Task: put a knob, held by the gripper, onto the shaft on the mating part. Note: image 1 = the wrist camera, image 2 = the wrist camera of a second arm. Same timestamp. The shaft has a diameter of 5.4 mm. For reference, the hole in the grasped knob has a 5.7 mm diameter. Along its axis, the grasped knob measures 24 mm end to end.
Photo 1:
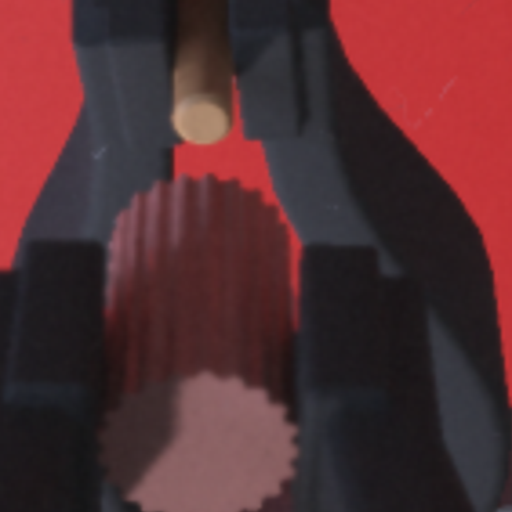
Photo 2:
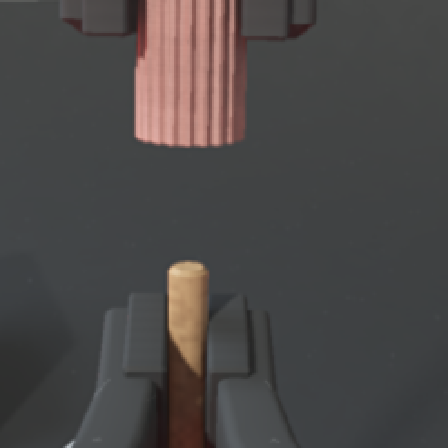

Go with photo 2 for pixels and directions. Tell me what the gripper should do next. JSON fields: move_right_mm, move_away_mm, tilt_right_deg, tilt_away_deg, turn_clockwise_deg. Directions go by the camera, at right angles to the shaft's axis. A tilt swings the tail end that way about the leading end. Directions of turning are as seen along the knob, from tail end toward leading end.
{"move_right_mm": 0.0, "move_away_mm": 0.0, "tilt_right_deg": 0, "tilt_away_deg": 0, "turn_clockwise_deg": 0}
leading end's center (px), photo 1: (201, 245)
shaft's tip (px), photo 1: (203, 122)
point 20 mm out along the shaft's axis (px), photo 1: (201, 261)
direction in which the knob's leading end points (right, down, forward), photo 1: [-0.01, -0.54, 0.84]
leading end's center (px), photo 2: (190, 136)
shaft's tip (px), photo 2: (188, 266)
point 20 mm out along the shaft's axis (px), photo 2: (190, 121)
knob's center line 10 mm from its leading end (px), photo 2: (191, 61)
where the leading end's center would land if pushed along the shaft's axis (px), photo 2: (188, 266)
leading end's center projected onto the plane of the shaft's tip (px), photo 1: (203, 122)

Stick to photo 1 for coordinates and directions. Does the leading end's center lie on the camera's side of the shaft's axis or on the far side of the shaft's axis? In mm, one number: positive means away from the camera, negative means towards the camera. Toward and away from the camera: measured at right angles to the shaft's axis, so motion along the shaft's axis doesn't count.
0.0
